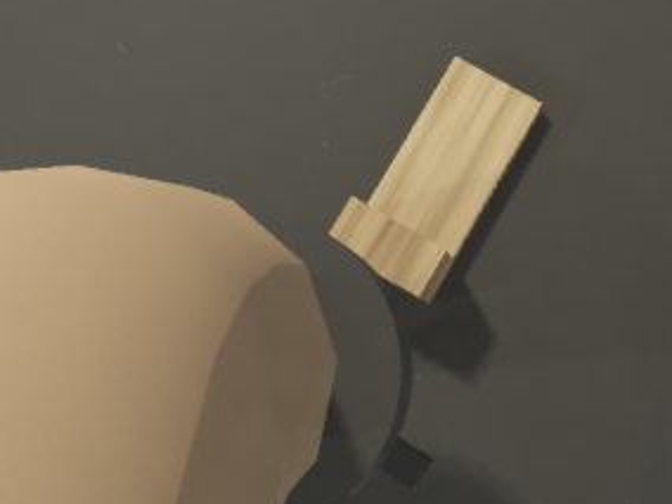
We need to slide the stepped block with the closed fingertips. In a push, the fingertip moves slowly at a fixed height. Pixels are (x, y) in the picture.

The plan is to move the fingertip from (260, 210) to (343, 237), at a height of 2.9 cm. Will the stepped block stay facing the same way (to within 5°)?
No
